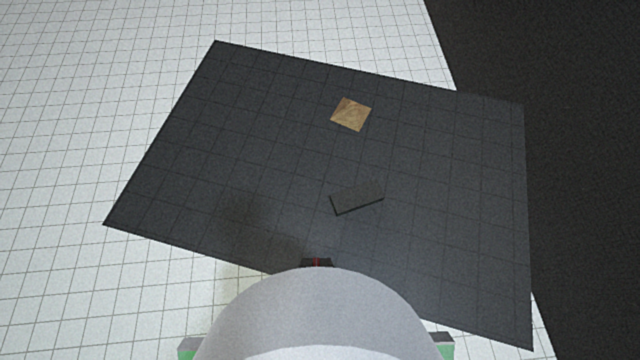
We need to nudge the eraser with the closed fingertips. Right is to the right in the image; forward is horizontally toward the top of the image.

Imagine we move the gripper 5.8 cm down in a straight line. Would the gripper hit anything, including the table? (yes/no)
no
